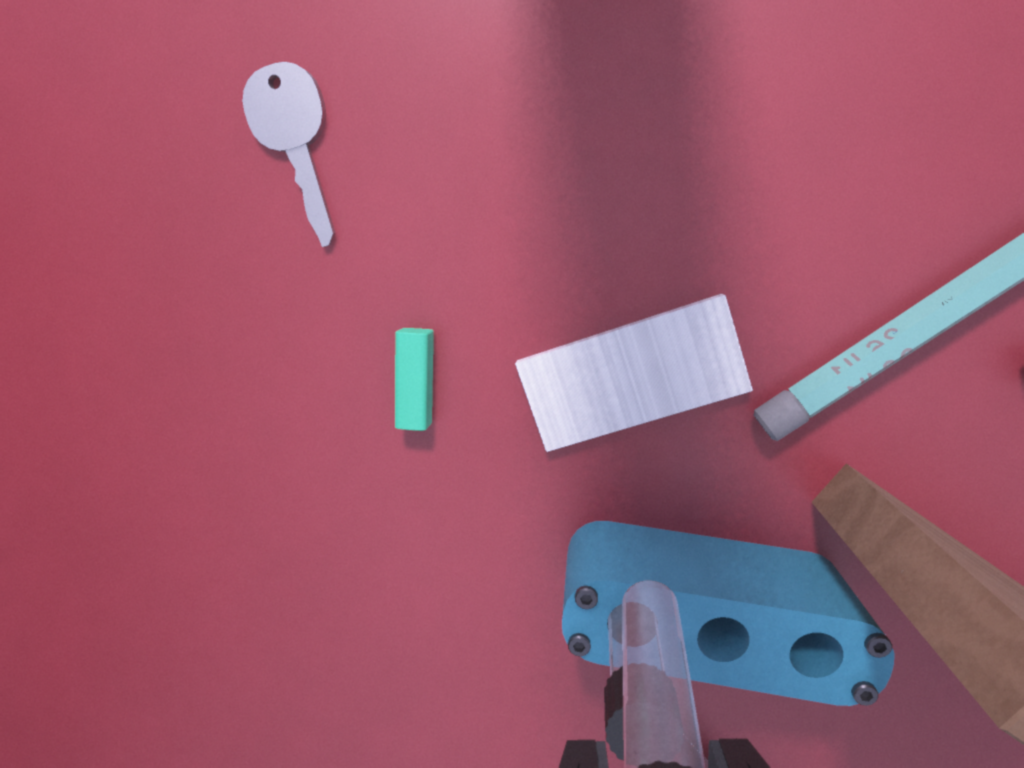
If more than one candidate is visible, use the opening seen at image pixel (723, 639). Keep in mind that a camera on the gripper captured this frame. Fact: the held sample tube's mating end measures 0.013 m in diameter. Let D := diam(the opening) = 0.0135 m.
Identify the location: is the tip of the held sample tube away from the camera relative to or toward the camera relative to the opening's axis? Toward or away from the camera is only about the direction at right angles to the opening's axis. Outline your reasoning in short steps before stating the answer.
Tip at [649, 603], opening at [723, 639]
Gap along the axis ≈ 15.4 mm
Pushed straight in, it lands at [644, 571]
Its miss has a component of 81.8 px toward the camera
Scale that way ≈ 3.44 px/mm
Offset = 81.8 / 3.44 = 23.8 mm
=> toward

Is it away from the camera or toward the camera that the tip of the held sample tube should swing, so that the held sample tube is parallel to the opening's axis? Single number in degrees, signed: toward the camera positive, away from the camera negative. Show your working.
If it were straight, the held sample tube would be seen about 32° from end-on
It's seen about 30° from end-on
Its rear end leans 32 - 30 = 2° toward the camera, so its tip points away from the camera
=> 2

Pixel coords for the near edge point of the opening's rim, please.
[717, 617]

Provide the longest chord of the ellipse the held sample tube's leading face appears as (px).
50 px

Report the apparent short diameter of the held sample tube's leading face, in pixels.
44 px

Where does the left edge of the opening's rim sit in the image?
[697, 644]

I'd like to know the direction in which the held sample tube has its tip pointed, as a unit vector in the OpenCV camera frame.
[0.16, -0.20, 0.97]

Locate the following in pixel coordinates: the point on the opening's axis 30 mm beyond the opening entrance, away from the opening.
[750, 722]
